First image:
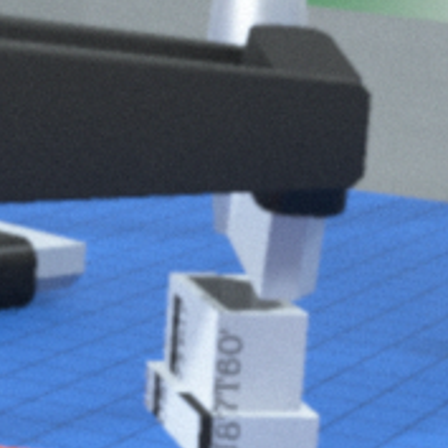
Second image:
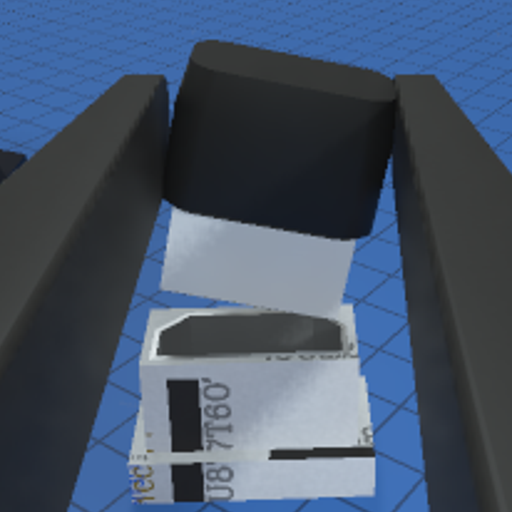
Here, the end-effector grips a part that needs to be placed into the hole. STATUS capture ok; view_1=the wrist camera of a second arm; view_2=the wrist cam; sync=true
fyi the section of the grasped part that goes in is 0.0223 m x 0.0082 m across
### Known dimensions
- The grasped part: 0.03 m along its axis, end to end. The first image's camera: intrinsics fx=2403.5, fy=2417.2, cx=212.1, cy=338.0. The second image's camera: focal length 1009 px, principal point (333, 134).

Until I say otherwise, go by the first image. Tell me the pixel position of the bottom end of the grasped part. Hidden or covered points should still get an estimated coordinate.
(272, 268)
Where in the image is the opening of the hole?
(236, 293)
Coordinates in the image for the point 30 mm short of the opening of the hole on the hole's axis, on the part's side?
(253, 69)
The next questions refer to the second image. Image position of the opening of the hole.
(250, 333)
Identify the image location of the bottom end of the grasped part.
(251, 289)
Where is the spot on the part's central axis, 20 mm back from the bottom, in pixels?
(279, 148)
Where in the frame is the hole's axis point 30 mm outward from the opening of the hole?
(242, 110)
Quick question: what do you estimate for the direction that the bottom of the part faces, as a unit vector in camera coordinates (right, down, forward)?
[-0.20, 0.91, 0.37]
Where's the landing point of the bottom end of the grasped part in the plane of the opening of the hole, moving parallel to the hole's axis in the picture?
(251, 312)
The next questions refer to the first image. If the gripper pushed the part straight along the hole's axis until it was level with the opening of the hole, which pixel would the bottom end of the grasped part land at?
(270, 294)
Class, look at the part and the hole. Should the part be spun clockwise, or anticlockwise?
anticlockwise
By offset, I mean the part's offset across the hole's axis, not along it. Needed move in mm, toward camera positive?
1.3 mm
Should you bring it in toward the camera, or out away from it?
In toward the camera
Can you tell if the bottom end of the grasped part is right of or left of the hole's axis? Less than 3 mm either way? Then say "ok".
Right
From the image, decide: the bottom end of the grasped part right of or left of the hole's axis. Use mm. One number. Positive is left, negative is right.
-4.5
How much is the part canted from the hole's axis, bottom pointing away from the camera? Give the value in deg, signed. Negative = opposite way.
11.0
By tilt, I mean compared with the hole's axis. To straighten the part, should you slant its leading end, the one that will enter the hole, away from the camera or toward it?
toward
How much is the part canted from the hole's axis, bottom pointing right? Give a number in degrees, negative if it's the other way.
-3.7
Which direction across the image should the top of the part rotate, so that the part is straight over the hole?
Left
